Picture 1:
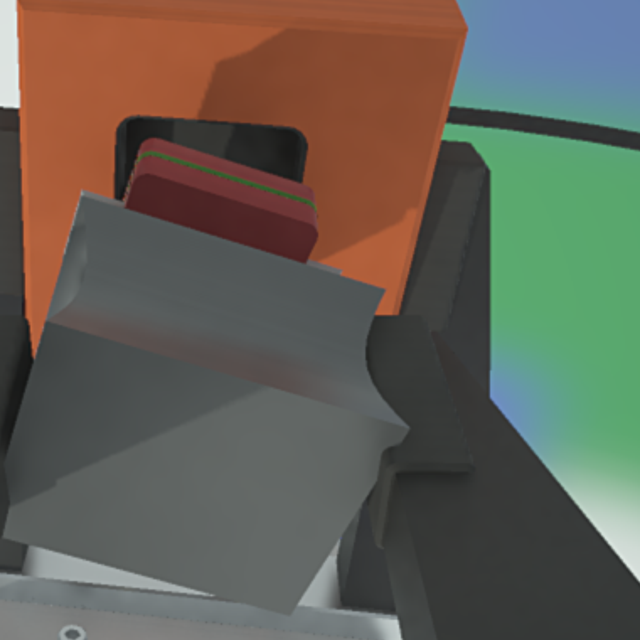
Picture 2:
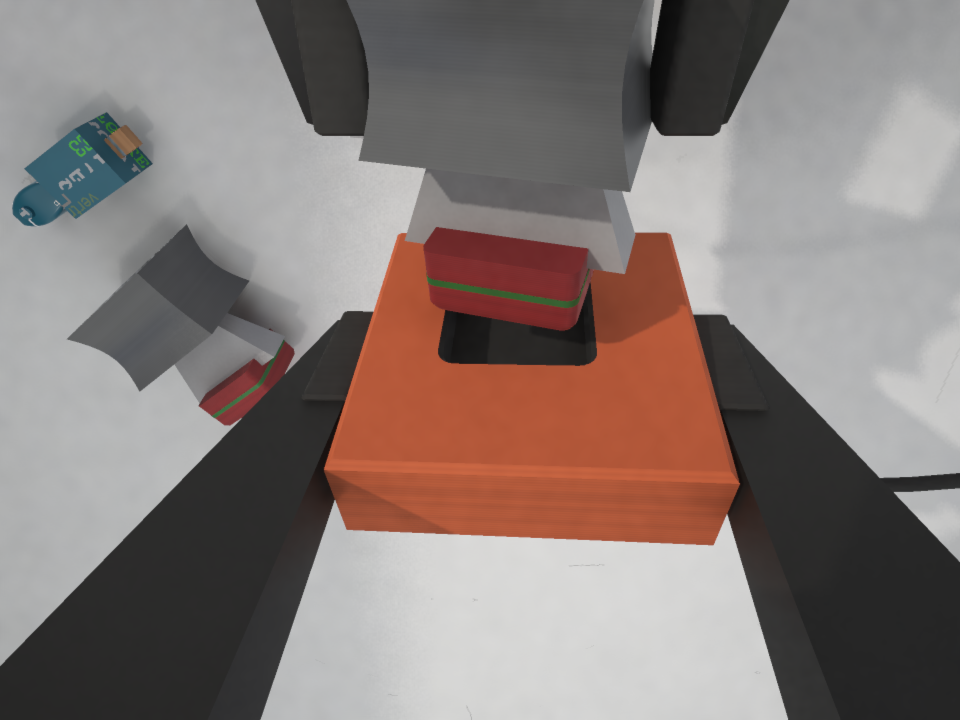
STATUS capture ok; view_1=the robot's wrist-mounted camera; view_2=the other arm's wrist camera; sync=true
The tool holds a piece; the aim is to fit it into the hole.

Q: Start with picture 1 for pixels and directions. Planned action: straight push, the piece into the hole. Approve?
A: Not yet. Twist the piece 14.1 deg counterclockwise, as seen from its tail end. Then guide it straight in.
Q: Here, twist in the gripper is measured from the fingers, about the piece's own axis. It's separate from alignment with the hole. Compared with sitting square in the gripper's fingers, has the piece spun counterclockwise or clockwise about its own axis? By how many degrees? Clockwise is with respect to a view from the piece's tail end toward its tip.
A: clockwise, 18.3 deg
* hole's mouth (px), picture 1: (204, 207)
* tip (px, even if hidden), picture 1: (203, 234)
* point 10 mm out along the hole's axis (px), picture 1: (201, 246)
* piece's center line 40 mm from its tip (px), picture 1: (184, 443)
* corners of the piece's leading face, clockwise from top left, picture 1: (148, 135), (313, 187), (252, 321), (102, 276)
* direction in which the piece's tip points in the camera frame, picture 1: [0.11, -0.63, 0.77]
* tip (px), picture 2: (519, 277)
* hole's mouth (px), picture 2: (518, 312)
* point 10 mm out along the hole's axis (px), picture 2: (518, 262)
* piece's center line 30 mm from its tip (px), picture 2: (518, 76)
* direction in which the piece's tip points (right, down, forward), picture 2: [0.05, 0.72, 0.70]
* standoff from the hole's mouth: 7.1 mm
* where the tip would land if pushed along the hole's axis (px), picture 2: (519, 312)
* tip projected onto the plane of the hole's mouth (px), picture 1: (205, 207)
